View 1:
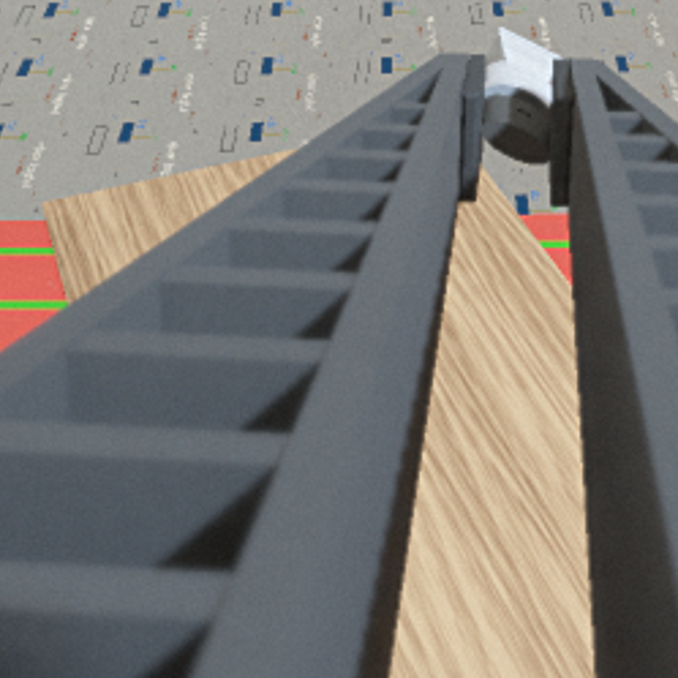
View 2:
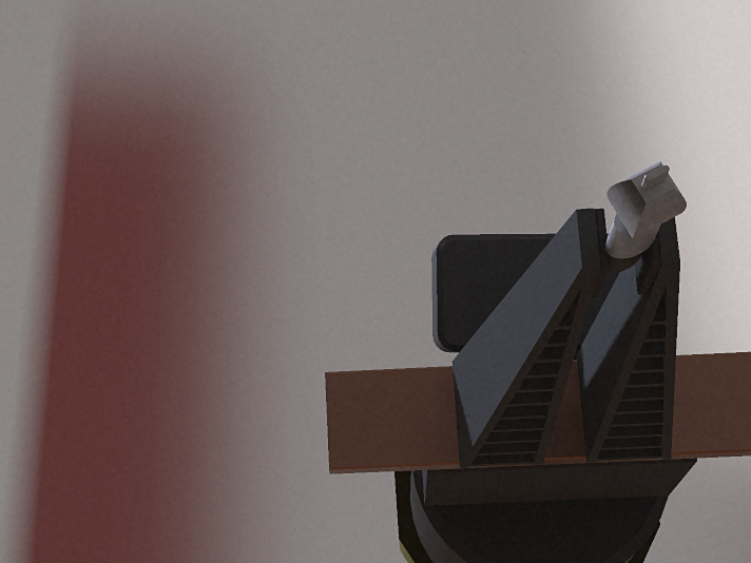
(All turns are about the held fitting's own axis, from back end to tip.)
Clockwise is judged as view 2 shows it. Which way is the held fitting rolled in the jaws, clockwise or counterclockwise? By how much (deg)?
25 degrees counterclockwise

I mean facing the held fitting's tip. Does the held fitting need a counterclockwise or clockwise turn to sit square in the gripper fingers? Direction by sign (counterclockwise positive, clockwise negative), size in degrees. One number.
-25

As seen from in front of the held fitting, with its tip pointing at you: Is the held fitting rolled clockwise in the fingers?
No

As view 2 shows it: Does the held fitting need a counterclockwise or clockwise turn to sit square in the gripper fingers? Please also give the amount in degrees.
25 degrees clockwise
